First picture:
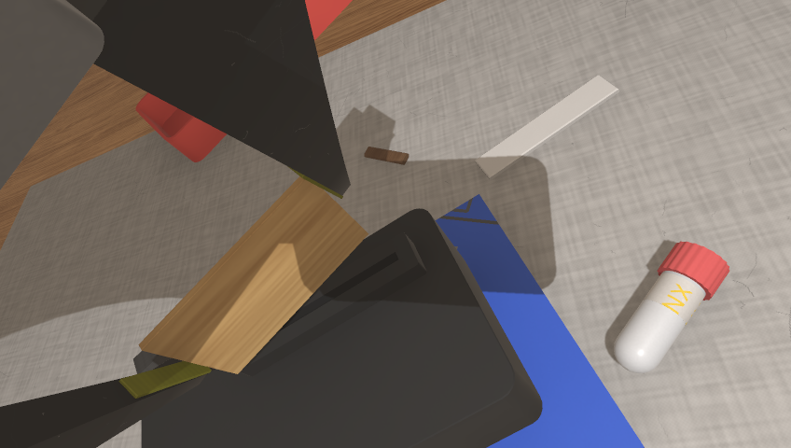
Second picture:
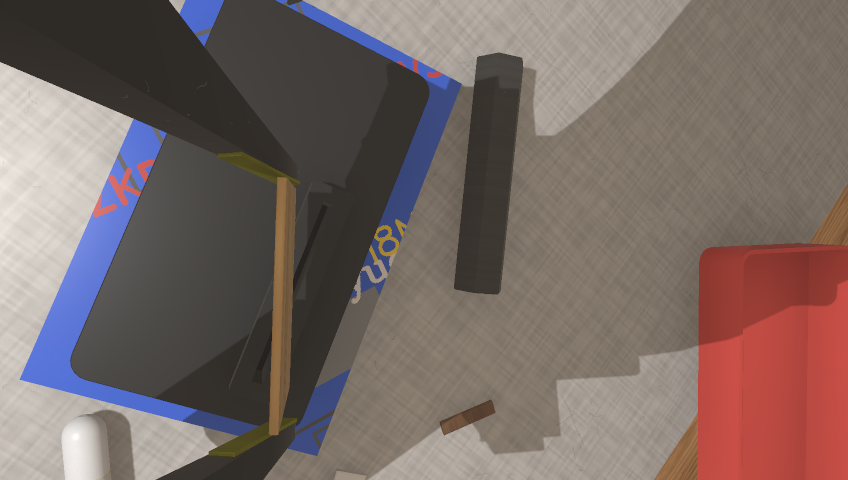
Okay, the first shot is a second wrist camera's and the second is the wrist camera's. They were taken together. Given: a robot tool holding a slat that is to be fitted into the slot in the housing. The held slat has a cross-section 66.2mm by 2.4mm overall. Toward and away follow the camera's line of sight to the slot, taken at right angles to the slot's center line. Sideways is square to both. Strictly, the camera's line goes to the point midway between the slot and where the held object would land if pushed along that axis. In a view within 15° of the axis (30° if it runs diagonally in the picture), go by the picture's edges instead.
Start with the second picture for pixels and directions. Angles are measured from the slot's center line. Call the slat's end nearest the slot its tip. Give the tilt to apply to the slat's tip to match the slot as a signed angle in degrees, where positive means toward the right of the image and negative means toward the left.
-7°
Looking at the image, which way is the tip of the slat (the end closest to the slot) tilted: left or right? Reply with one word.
right
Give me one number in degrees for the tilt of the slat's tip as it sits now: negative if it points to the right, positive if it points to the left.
-7°
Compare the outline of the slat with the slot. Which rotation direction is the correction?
Clockwise
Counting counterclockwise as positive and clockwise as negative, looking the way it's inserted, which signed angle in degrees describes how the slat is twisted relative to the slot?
20°
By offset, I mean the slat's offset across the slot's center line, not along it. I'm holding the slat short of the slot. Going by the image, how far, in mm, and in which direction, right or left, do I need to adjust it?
1.8 mm, right
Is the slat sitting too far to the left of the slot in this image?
Yes
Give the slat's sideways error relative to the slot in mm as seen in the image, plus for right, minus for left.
-1.8 mm
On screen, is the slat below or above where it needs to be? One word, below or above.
above
